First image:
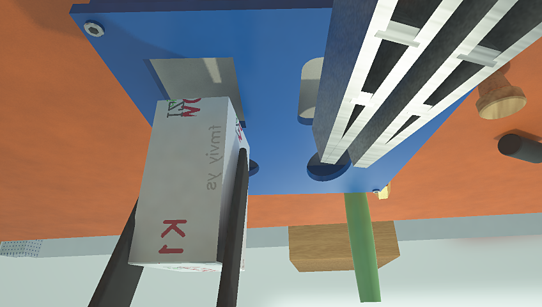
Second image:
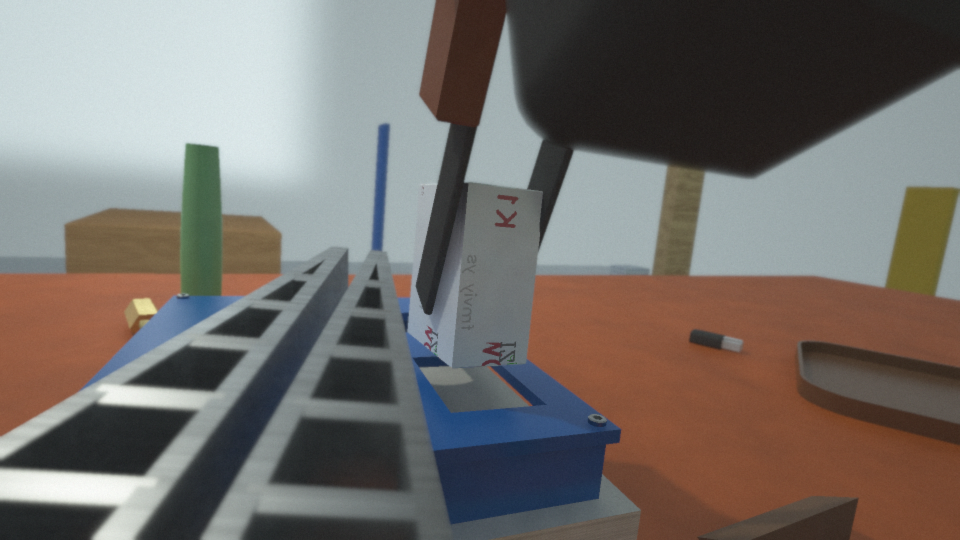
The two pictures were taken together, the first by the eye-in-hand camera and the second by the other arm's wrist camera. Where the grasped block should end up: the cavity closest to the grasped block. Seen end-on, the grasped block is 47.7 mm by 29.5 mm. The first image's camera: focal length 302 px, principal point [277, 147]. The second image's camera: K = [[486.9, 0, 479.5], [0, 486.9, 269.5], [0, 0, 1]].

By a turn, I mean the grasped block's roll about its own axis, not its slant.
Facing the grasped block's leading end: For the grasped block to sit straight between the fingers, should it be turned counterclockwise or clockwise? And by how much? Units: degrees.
Counterclockwise, 5°
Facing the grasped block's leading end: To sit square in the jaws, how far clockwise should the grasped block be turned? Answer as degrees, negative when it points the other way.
-5
